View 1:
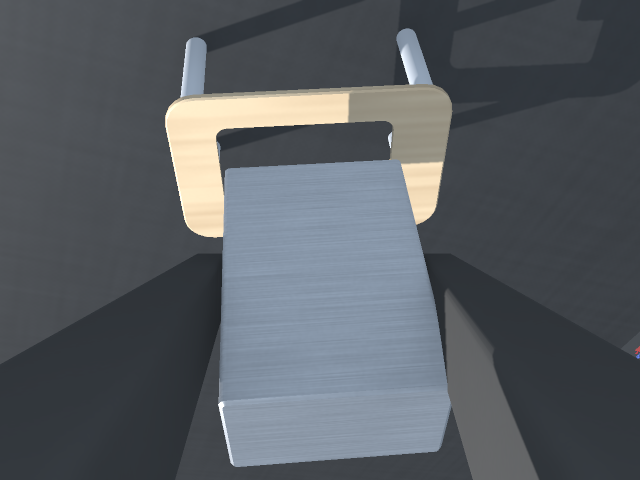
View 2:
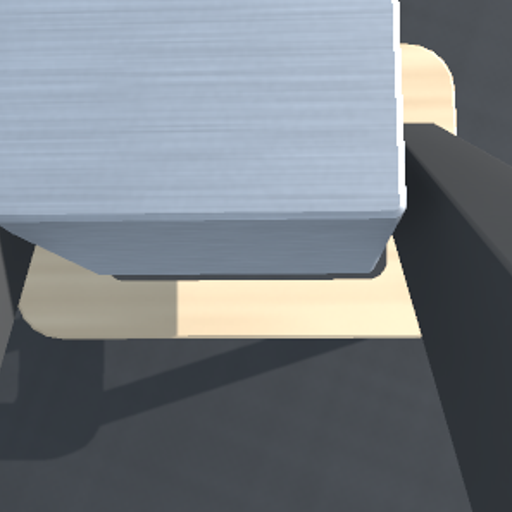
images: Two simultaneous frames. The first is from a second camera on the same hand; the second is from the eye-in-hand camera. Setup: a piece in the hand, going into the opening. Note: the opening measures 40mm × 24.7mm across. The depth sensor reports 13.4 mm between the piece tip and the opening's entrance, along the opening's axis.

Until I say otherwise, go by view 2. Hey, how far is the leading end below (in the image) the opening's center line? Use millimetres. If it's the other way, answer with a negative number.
2

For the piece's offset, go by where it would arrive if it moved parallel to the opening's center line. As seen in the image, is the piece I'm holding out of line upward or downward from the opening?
downward

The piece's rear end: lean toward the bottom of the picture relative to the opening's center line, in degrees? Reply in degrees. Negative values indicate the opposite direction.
0

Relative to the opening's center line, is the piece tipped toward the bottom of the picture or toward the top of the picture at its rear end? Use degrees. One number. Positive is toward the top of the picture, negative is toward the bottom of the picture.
0
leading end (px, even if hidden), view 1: [313, 199]
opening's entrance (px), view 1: [306, 167]
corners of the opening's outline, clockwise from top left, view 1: [214, 129], [394, 120], [387, 201], [225, 210]
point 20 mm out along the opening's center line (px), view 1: [312, 227]
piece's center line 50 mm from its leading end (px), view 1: [334, 400]
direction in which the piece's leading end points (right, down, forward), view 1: [-0.08, -0.72, 0.69]
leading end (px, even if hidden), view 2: [232, 193]
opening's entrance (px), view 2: [244, 193]
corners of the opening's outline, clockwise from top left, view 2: [108, 112], [382, 107], [387, 279], [104, 281]
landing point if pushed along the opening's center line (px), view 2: [238, 207]
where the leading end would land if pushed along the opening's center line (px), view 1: [309, 160]

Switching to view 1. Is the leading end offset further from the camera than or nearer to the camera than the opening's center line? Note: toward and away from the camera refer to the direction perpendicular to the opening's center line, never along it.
nearer

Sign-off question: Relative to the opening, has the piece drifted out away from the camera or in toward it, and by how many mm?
In toward the camera, 2 mm
